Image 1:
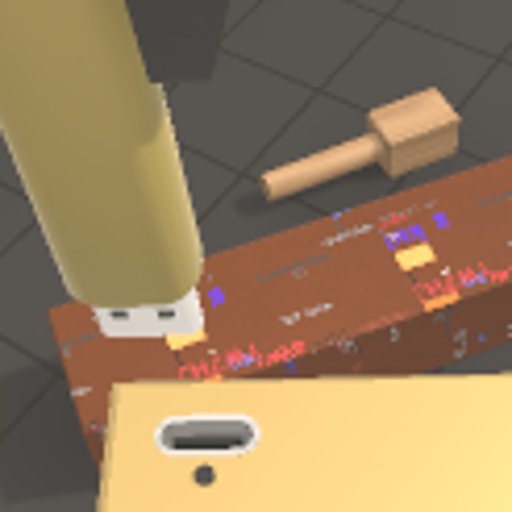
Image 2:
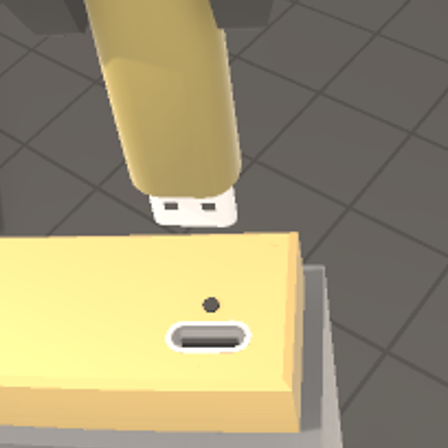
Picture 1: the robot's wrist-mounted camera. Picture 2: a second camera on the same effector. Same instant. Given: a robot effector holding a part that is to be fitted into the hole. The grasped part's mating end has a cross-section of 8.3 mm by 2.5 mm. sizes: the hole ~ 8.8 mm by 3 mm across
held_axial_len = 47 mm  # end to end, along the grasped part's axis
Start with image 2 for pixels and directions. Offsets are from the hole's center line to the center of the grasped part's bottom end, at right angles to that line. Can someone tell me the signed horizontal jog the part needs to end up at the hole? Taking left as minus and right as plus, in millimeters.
-2.3 mm
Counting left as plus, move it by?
2.3 mm
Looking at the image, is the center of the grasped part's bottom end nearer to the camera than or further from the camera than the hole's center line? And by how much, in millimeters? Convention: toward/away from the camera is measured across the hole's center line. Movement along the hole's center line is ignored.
0.8 mm further
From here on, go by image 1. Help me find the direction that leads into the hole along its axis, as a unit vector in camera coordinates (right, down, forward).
[0.08, 0.62, 0.78]
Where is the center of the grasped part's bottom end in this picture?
(152, 324)
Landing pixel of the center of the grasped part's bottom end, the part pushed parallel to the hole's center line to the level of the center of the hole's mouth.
(185, 449)
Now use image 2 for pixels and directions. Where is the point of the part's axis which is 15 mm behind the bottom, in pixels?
(174, 110)
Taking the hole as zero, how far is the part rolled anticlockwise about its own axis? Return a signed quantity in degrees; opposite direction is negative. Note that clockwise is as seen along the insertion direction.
-2.0
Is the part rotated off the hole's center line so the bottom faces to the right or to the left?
Left
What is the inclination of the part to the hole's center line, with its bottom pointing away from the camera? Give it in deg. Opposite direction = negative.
0.7
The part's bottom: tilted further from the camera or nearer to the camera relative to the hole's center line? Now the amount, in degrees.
0.7° further
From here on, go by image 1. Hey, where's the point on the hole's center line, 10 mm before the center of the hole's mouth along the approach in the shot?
(194, 378)
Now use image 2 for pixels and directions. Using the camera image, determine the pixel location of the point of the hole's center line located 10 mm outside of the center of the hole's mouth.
(193, 289)
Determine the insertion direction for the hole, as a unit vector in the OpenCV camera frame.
[0.08, 0.66, 0.74]
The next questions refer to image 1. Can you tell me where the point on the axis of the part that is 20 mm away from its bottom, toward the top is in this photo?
(96, 151)
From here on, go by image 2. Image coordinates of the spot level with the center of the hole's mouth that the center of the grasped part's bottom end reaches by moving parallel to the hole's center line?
(225, 325)
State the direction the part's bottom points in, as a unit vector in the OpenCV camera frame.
[0.04, 0.67, 0.75]
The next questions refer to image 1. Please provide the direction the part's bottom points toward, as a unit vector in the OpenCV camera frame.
[0.12, 0.62, 0.78]
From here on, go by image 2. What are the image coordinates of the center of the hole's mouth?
(208, 336)
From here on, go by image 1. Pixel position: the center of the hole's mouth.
(206, 435)
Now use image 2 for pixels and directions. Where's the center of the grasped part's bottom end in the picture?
(196, 217)
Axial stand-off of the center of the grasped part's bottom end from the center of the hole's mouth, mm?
20.5 mm
